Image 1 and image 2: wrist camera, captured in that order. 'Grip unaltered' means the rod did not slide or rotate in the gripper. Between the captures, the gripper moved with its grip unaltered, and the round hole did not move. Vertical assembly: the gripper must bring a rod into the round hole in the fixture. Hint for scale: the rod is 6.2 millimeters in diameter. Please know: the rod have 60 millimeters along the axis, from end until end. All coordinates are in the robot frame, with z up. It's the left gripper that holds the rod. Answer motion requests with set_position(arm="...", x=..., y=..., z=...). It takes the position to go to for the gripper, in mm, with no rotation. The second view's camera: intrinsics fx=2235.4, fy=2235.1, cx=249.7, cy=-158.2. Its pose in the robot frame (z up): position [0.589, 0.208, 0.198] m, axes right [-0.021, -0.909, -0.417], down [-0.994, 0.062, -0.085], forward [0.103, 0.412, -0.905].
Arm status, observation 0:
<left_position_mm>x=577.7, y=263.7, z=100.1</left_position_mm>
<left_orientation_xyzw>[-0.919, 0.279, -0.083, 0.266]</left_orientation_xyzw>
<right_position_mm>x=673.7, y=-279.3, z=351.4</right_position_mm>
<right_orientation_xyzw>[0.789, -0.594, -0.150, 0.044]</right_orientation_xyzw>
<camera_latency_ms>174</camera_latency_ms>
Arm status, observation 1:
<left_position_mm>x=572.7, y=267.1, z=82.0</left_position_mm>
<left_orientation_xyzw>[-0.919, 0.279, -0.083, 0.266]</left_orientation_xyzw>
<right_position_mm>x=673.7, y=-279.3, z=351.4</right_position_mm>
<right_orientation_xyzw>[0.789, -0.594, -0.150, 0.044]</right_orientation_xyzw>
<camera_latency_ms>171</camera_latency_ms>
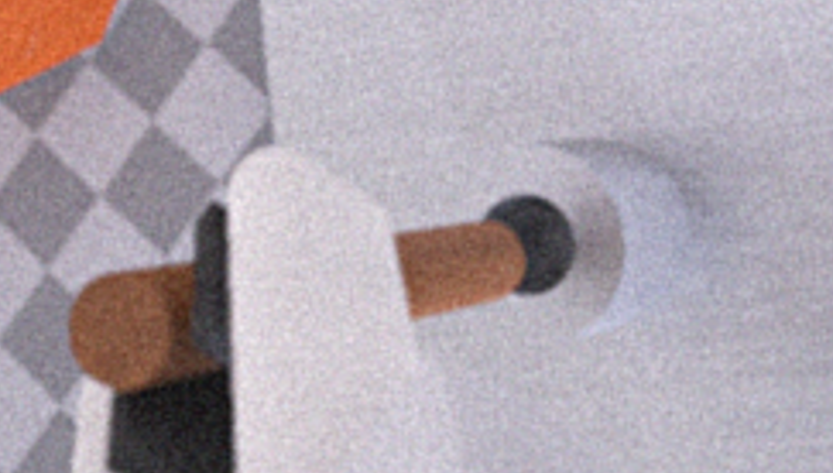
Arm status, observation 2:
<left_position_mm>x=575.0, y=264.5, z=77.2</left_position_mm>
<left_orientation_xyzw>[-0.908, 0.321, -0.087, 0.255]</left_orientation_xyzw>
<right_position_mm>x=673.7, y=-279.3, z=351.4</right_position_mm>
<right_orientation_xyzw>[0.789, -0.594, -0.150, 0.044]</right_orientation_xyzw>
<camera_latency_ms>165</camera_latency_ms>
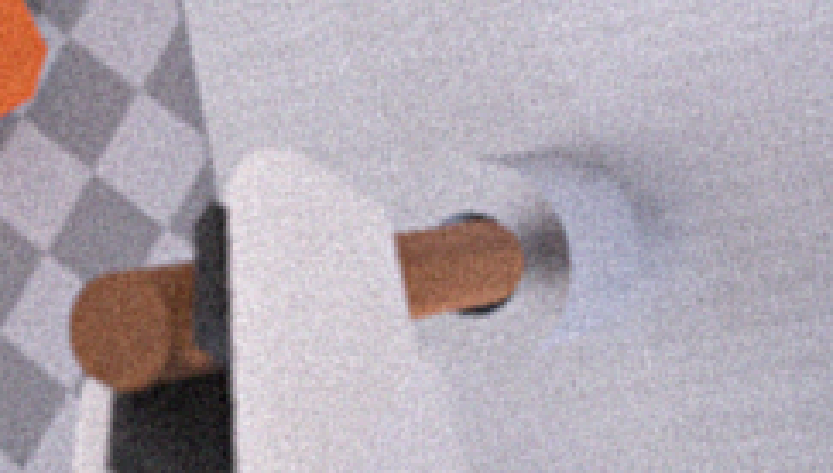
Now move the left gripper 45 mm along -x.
set_position(arm="left", x=530.0, y=264.5, z=77.2)
